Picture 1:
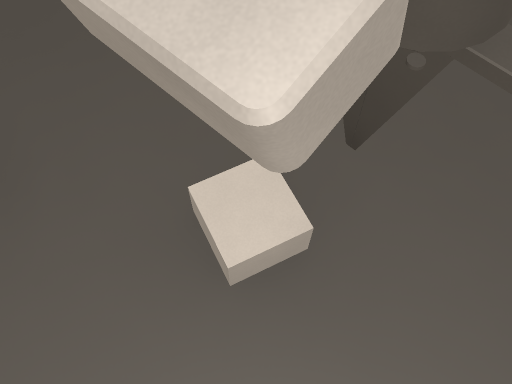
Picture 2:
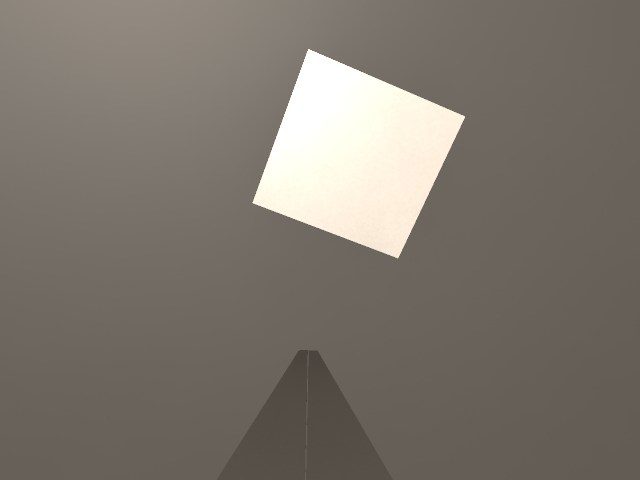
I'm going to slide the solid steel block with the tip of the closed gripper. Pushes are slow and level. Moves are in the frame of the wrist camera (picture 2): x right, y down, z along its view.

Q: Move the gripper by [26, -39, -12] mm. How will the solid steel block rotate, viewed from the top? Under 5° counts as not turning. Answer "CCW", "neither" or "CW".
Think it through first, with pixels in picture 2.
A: The push goes from [308, 356] to [411, 212].
In picture 2, it goes mostly up.
The center of mass is at [352, 155].
The push's line passes right of the center of mass.
Pushing up, right of the center of mass, turns it counterclockwise.
Answer: CCW

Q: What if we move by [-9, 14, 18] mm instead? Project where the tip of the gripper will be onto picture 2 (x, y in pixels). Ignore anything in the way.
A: [279, 386]

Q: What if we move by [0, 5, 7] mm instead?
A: [308, 368]

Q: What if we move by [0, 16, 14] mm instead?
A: [309, 398]
